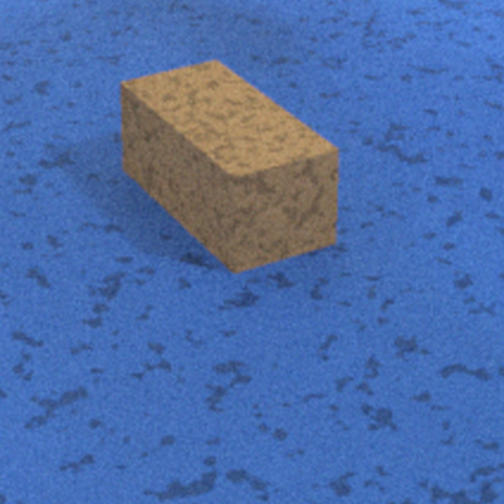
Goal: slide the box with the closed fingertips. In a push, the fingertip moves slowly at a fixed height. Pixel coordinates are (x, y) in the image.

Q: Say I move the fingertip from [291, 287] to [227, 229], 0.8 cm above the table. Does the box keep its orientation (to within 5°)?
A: No.
